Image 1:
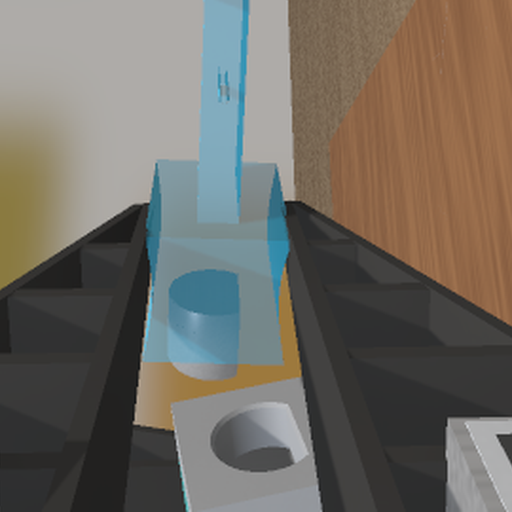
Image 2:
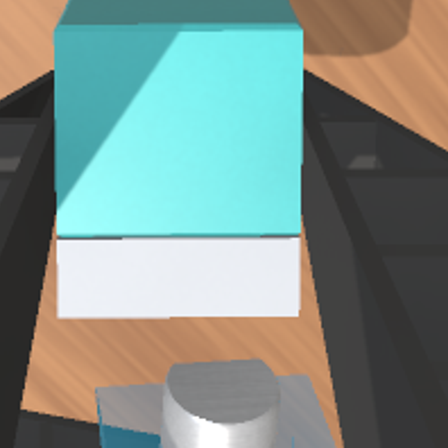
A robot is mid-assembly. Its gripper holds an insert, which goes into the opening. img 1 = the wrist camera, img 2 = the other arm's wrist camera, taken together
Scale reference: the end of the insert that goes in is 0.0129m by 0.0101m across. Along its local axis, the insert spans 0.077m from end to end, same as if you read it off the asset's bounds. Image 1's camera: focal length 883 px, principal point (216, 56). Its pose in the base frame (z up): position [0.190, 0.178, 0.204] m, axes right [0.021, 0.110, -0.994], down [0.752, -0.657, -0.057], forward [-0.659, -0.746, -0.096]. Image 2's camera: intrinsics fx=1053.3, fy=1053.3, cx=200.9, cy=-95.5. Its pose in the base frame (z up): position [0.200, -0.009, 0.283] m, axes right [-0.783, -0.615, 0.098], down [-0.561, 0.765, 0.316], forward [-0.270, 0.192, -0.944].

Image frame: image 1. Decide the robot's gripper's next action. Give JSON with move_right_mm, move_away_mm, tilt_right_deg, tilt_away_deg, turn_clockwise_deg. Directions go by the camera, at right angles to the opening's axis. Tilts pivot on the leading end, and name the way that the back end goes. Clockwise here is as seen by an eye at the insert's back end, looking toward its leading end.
{"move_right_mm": 6.2, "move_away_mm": -4.2, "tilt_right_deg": -9, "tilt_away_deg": 3, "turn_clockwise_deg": -9}
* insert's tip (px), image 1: (211, 355)
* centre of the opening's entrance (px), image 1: (264, 435)
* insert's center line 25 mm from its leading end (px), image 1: (217, 197)
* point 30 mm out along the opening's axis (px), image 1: (240, 244)
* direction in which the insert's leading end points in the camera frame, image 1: [-0.04, 0.97, 0.26]
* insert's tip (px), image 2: (222, 382)
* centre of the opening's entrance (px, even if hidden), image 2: (178, 261)
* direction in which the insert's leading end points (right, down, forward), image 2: [0.07, -0.96, -0.27]
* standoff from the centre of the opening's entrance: 11.4 mm
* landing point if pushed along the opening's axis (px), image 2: (223, 285)
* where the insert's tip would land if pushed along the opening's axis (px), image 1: (220, 423)
